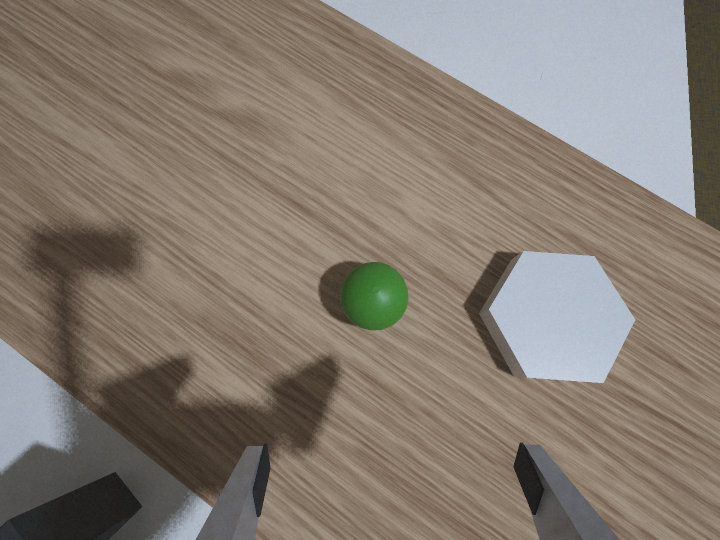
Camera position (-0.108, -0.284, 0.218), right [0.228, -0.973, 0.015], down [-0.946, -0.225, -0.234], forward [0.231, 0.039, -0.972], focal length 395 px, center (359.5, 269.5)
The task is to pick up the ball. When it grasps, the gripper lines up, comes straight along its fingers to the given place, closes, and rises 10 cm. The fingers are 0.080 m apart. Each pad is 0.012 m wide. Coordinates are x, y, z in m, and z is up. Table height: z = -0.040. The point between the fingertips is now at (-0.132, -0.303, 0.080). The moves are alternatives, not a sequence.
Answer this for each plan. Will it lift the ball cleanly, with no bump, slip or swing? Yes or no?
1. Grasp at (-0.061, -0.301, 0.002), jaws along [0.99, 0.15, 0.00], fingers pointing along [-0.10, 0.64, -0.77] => No
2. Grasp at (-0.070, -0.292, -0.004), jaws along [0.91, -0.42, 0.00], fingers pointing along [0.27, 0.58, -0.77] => No
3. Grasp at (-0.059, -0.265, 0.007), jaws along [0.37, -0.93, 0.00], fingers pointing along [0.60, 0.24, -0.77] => No
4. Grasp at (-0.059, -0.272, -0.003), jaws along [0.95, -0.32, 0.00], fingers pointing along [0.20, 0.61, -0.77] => No
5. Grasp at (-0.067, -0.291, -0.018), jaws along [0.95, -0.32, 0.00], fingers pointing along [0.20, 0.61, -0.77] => Yes
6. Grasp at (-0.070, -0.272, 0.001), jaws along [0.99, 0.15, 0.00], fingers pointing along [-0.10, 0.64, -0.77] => No
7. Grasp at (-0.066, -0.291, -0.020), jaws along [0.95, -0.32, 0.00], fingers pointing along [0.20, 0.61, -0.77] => Yes
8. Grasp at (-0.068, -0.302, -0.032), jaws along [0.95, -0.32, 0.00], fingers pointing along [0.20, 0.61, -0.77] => No
